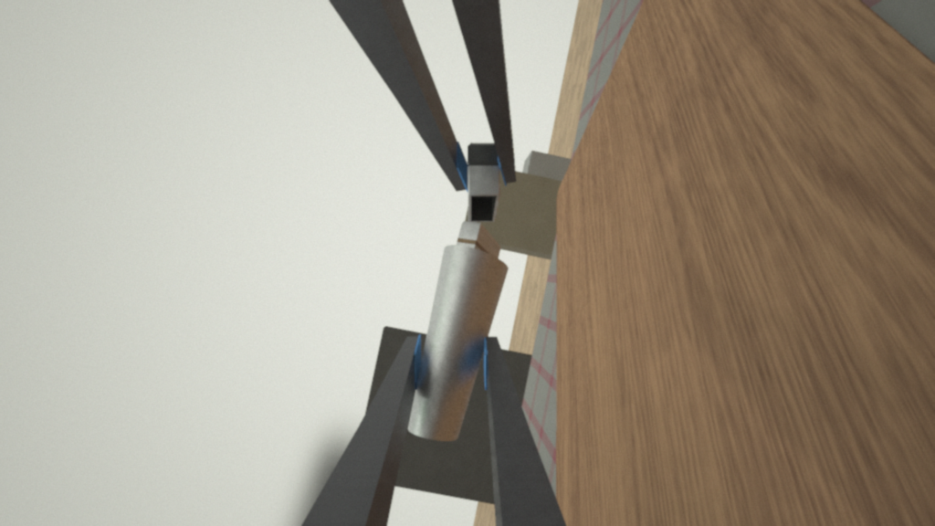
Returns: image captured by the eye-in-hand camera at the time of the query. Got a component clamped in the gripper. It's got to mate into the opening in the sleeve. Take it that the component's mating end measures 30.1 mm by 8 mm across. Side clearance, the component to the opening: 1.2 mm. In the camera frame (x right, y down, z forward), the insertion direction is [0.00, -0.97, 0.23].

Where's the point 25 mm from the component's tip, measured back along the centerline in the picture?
(469, 289)

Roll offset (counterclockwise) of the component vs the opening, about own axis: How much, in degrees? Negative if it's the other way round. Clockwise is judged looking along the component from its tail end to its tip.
20

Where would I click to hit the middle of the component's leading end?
(483, 234)

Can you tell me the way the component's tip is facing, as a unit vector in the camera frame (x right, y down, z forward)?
[0.24, -0.95, 0.21]

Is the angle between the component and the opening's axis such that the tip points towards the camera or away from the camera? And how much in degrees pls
0°

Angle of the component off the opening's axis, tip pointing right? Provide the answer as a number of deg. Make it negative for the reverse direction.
14

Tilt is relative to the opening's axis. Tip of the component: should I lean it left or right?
Left.

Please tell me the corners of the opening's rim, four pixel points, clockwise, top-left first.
(471, 195), (496, 195), (492, 221), (471, 221)

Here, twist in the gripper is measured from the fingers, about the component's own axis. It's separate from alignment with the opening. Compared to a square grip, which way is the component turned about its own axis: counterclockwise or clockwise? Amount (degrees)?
20° counterclockwise

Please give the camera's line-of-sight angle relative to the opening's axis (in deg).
70

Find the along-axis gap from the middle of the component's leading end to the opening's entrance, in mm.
12.6

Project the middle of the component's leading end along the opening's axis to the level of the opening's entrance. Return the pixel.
(482, 206)

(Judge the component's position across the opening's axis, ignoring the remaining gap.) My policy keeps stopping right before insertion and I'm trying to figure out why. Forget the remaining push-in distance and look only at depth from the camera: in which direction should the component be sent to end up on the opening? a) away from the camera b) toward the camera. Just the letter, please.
a

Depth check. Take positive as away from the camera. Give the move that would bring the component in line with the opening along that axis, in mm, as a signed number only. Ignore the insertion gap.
+3.3

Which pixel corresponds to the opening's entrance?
(482, 209)
